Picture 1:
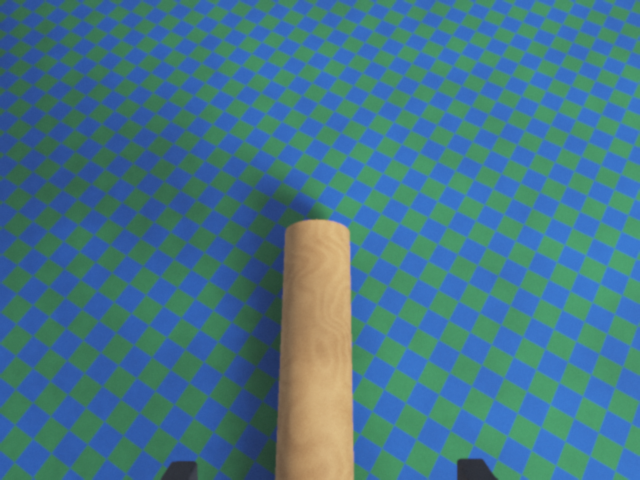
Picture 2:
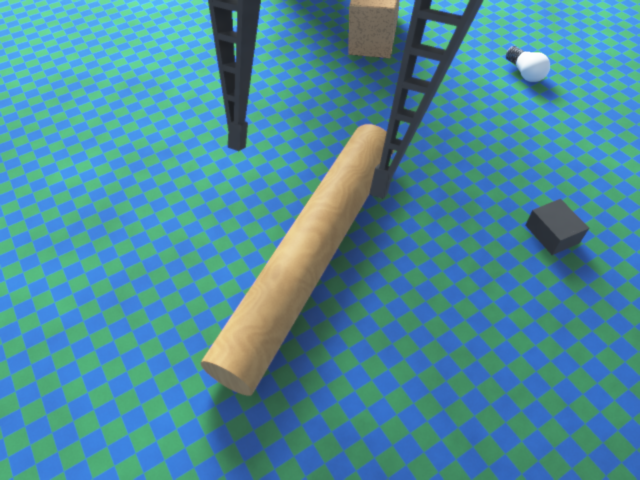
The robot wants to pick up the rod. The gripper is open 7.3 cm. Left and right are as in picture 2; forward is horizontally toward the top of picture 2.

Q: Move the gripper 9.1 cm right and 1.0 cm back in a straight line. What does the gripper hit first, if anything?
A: Nothing
